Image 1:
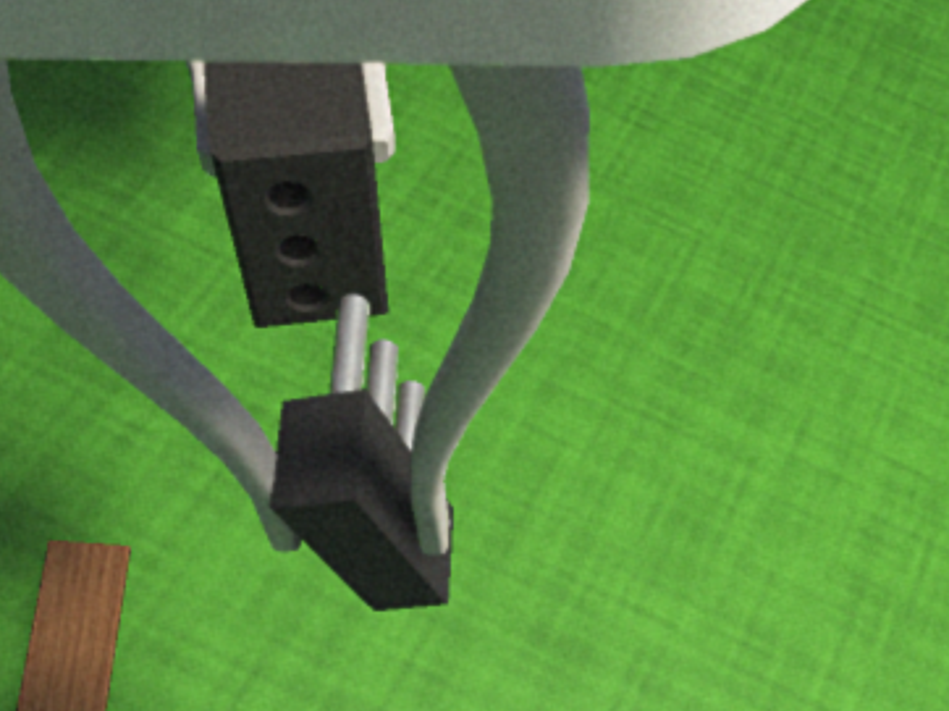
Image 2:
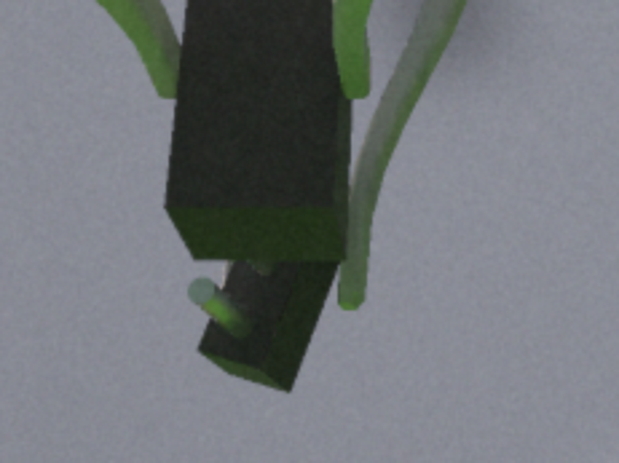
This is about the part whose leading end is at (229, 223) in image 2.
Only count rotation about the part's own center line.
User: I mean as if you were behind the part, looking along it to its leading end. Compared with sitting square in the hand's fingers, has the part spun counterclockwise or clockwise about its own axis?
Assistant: Counterclockwise

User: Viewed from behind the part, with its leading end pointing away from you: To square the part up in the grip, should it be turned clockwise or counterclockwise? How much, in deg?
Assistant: 16 degrees clockwise

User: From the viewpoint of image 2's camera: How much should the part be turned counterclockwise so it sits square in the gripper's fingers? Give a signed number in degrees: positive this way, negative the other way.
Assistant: 16
